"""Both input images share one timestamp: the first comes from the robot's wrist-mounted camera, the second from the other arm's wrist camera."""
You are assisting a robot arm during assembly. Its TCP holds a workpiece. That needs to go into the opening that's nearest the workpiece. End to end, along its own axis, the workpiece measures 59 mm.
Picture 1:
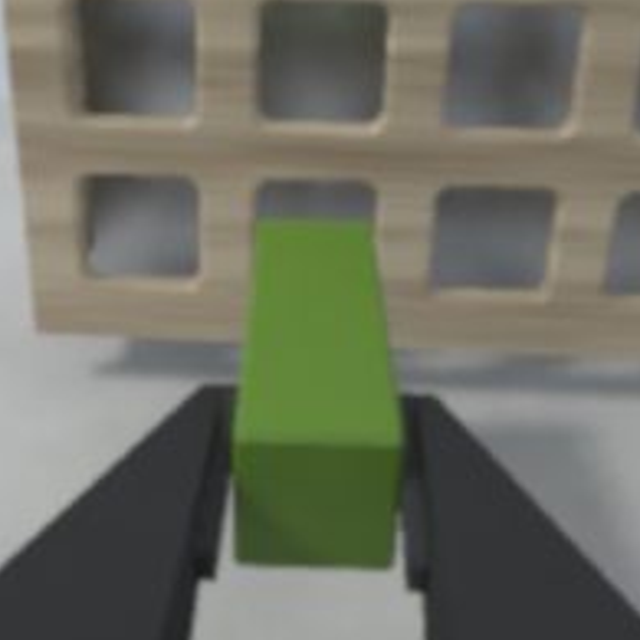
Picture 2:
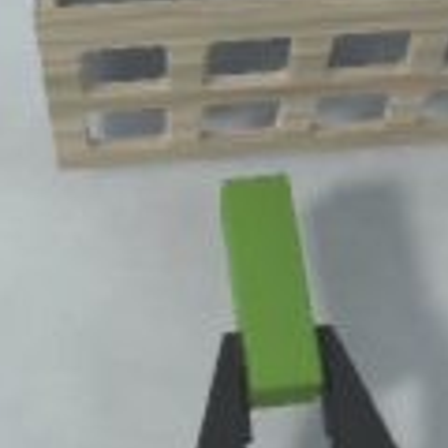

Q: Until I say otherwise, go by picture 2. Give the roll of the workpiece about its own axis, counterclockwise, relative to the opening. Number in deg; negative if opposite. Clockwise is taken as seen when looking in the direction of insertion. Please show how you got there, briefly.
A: Across its leading end, its midline runs from x=222, y=193 to x=282, y=187
Matched to the opening, that would run from x=222, y=193 to x=282, y=187
So it's rolled about 0°
=> 0

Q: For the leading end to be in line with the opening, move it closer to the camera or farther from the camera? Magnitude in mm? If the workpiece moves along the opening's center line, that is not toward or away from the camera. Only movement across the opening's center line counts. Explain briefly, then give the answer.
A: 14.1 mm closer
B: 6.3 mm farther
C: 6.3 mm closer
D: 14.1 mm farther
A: Picture 2: leading end at x=252, y=190, opening at x=241, y=122
Picture 1: leading end at x=313, y=270, opening at x=315, y=239
Let g be the gap along the axis, d the offset away from picture 2's camera, and s the offset to the right in picture 2
s ≈ 0.7 mm
In picture 2 it looks 18.7 mm out along the axis: 0.89 g + 0.46 d = 18.7
In picture 1 it looks 5.0 mm out along the axis: 0.44 g + 0.89 d - 0.12 s = 5.0
Solving: g = 24.3 mm, d = -6.3 mm
=> B

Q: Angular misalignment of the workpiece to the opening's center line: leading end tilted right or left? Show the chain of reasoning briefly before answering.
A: Leading end at x=252, y=190
50 mm back along its center line: x=280, y=363
If it were straight, that would be at x=274, y=366
The difference has a component of 5.4 px right
At about 3.9 px/mm, that's 5.4 / 3.9 = 1.4 mm
Its tail end leans asin(1.4 / 50) = 2° that way, so its leading end points left
=> Left

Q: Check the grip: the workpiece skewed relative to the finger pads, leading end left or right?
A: Left
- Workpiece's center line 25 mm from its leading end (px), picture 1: x=314, y=348
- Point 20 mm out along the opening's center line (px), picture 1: x=313, y=291
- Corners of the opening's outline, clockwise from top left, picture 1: x=255, y=181, x=379, y=185, x=372, y=294, x=255, y=289
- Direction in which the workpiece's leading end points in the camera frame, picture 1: [0.02, -0.41, 0.91]
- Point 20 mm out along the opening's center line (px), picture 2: x=249, y=185
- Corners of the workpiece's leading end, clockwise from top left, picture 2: x=224, y=179, x=285, y=173, x=279, y=200, x=221, y=206
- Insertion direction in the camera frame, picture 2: [-0.10, -0.90, 0.42]
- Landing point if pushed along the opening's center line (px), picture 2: x=242, y=112
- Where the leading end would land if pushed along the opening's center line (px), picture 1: x=316, y=208
